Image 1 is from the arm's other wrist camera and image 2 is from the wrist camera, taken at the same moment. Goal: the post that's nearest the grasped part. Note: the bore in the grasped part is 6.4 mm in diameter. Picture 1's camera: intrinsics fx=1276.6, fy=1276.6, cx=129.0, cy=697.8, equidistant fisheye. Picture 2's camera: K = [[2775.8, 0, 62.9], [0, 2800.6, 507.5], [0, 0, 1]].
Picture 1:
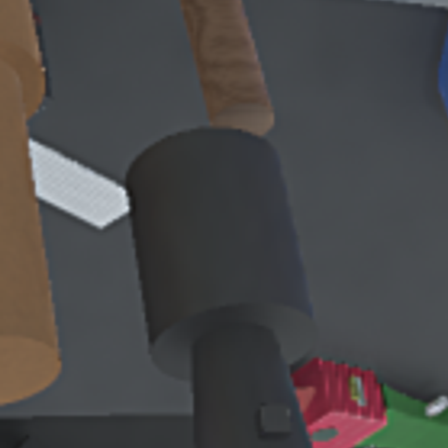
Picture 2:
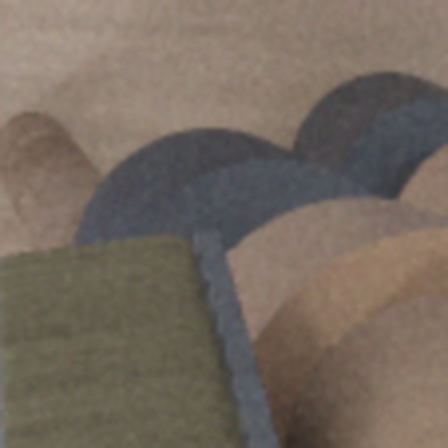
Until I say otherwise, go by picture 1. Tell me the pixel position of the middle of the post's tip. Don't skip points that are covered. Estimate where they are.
(242, 122)

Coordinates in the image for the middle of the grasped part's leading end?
(202, 172)

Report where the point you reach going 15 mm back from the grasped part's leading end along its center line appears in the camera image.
(228, 312)

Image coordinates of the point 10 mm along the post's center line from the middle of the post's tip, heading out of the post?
(264, 207)

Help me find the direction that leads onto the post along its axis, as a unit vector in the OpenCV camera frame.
[-0.15, -0.96, 0.24]

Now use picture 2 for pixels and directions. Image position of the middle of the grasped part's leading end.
(207, 267)

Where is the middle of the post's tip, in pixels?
(111, 278)

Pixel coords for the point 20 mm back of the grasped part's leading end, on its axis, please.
(277, 323)

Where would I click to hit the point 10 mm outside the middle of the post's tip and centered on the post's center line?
(132, 311)

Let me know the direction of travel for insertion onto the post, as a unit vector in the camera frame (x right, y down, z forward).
[-0.09, -0.24, 0.97]

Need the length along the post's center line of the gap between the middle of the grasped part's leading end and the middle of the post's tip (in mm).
4.9

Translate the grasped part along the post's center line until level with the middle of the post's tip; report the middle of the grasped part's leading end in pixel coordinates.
(194, 252)

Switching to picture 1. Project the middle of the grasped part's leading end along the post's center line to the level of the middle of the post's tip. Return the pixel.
(193, 132)

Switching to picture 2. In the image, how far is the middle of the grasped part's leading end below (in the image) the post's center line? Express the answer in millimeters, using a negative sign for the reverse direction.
-1.3

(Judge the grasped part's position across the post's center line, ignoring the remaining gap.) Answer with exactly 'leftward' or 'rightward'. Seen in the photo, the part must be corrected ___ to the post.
leftward

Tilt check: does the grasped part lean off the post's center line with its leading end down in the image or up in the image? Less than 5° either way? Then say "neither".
neither

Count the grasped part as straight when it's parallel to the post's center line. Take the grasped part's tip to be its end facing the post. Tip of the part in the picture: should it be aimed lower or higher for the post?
higher

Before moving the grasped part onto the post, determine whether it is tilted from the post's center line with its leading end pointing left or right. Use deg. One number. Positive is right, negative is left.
-1

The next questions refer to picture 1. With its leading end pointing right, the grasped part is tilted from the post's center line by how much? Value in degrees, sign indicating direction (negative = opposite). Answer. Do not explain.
+2

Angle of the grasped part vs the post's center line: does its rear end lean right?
no
